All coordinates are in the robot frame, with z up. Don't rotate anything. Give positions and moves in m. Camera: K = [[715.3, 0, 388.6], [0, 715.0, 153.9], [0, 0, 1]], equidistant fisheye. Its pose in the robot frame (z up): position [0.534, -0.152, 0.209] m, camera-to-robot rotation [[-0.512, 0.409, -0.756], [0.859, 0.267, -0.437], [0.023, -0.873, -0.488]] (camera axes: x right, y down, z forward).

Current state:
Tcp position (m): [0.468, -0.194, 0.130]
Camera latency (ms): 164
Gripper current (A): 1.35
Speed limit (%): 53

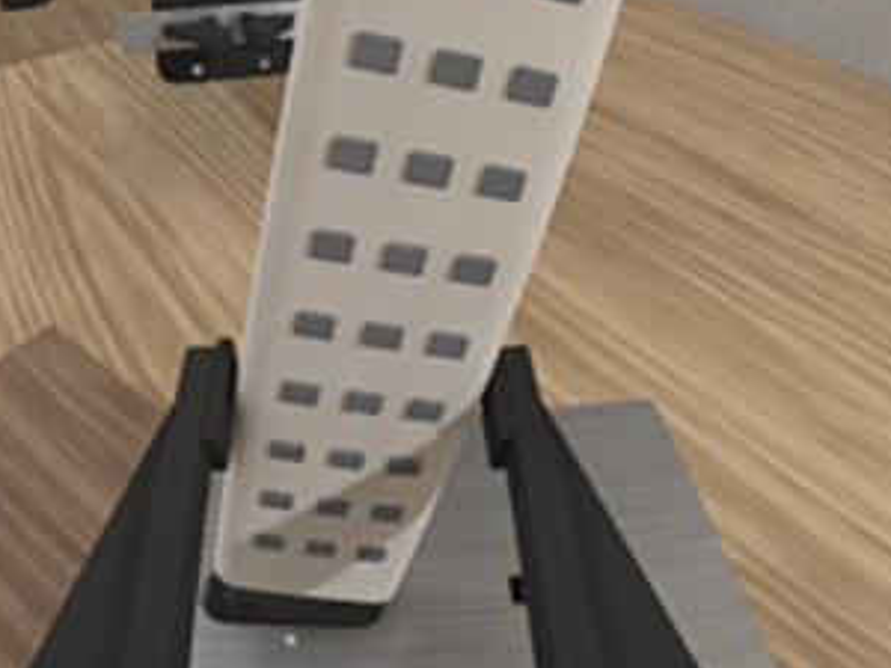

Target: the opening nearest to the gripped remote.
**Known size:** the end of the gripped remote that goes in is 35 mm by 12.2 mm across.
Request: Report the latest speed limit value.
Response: 53%
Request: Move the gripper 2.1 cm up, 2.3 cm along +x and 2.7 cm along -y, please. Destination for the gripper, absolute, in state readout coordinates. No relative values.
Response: [0.491, -0.221, 0.151]
